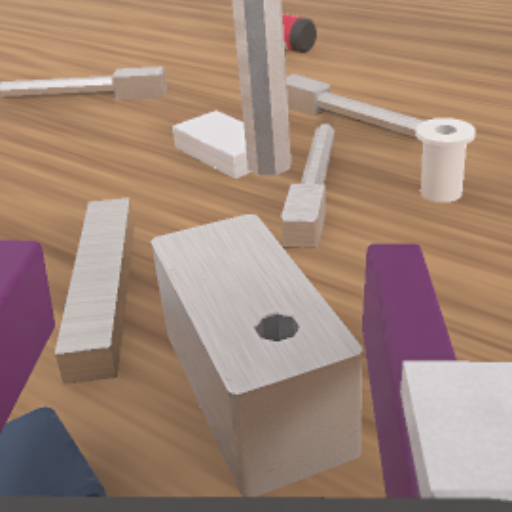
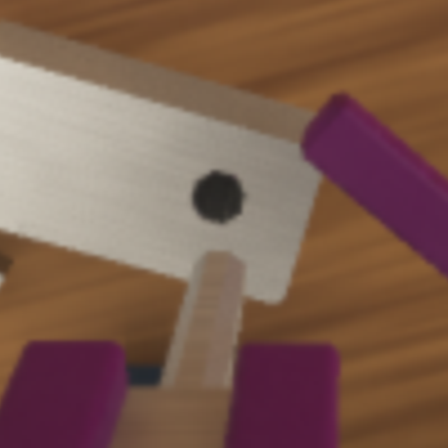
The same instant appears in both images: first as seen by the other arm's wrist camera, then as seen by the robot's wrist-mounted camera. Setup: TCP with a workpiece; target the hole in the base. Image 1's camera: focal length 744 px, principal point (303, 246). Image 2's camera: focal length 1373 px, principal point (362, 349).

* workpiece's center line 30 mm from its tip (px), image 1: (258, 16)
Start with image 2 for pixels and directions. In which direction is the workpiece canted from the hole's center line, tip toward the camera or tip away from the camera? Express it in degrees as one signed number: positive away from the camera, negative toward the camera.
0
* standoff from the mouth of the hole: 43.4 mm
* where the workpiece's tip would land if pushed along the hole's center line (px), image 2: (232, 202)
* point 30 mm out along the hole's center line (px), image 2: (209, 245)
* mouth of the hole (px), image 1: (277, 326)
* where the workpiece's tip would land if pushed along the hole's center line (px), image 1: (281, 332)
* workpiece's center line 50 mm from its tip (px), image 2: (192, 399)
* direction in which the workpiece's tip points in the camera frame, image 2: [-0.03, -0.37, 0.93]
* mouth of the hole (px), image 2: (218, 198)
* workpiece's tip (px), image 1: (269, 165)
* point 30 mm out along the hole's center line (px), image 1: (269, 217)
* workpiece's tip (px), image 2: (219, 275)
